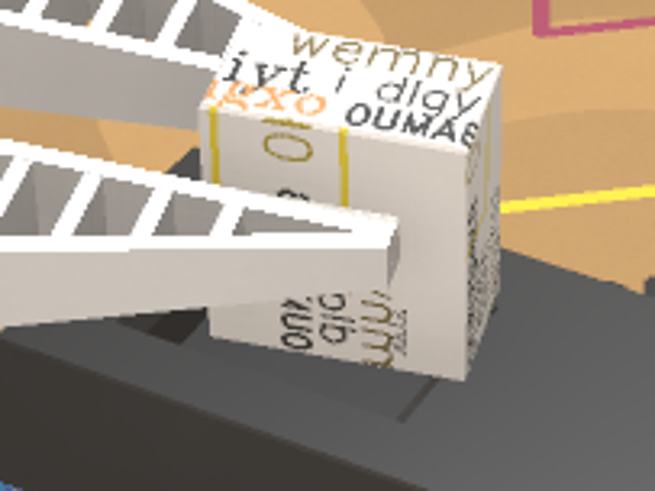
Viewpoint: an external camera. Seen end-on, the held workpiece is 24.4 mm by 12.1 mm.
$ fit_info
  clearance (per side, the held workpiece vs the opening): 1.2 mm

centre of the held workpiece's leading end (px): [356, 315]
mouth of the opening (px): [309, 315]
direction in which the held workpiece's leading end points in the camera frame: [-0.08, 0.83, 0.55]
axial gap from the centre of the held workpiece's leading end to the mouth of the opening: 2 mm
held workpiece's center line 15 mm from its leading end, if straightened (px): [357, 186]
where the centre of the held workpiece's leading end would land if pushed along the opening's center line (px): [356, 331]
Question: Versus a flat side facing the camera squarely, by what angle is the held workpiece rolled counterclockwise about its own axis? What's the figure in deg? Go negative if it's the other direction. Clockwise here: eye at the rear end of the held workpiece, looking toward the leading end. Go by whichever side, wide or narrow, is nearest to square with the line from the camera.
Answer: -18
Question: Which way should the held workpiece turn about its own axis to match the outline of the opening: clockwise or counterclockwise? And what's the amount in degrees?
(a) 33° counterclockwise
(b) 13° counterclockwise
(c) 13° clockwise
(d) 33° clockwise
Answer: c
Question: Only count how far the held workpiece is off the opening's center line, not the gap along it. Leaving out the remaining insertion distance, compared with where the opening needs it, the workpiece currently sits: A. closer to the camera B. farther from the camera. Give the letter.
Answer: A
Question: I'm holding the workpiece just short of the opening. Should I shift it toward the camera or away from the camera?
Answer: I should shift it away from the camera.
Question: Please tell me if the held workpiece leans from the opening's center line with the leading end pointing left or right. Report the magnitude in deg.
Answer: 1° right
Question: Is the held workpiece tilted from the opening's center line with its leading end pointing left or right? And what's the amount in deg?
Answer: 1° right
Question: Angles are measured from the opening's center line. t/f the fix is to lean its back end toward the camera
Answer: false
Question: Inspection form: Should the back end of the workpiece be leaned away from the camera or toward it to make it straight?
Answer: The back end should be leaned 6° away from the camera.
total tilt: 7°
